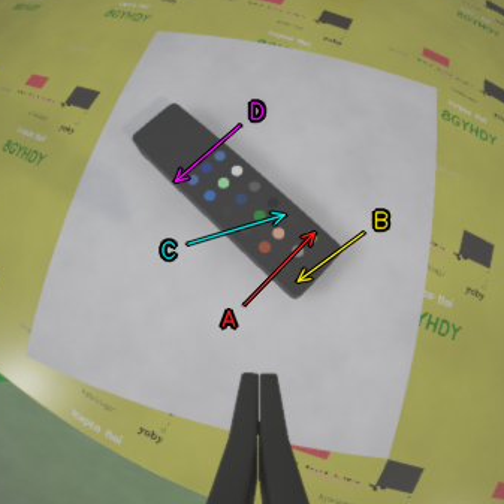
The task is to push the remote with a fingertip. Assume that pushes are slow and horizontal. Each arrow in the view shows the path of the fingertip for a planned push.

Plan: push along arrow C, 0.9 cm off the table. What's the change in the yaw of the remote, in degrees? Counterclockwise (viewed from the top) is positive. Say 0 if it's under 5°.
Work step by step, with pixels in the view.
The push goes from (187, 244) to (284, 214).
In the view, it goes mostly right.
The center of mass is at (228, 192).
The push's line passes below the center of mass.
Pushing right, below the center of mass, turns it counterclockwise.
Answer: 28
